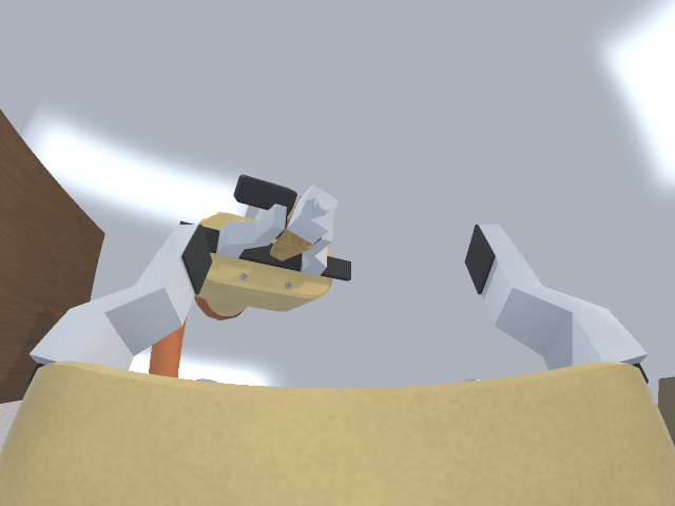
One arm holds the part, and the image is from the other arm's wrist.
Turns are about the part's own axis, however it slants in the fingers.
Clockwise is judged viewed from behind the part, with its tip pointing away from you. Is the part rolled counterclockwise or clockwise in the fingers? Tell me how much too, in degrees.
counterclockwise, 17 deg
